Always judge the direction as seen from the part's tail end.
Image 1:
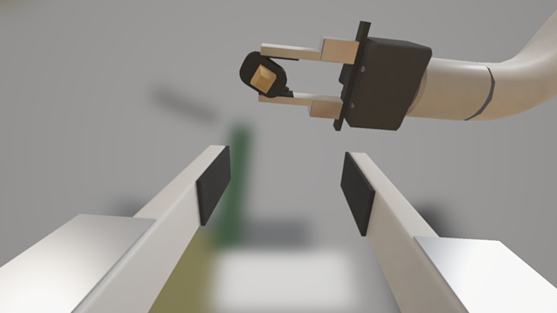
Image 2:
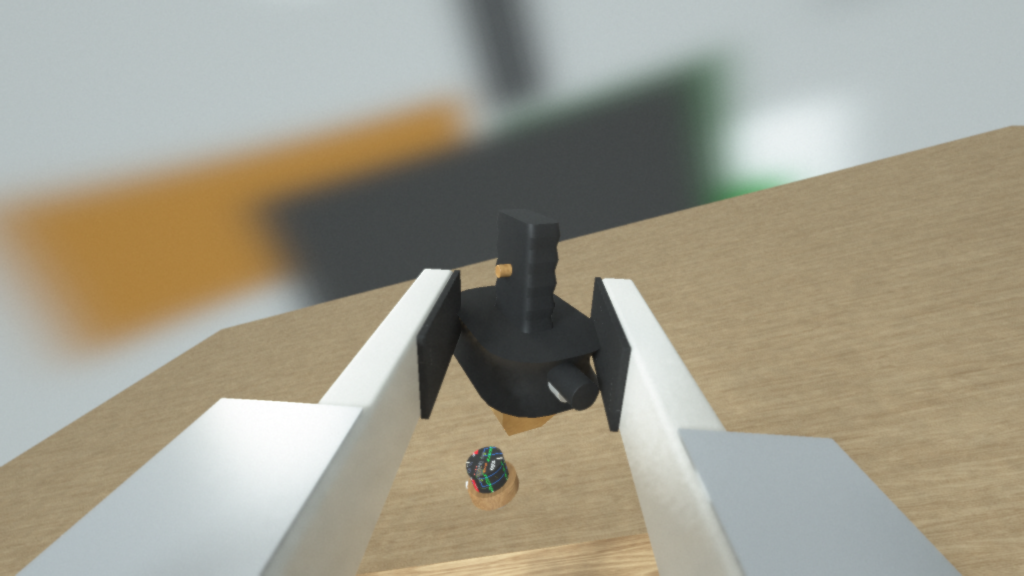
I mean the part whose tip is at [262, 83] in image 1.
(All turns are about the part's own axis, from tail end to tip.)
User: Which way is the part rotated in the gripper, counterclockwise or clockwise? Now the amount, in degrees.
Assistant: counterclockwise, 28.1°
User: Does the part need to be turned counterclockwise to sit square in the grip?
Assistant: no
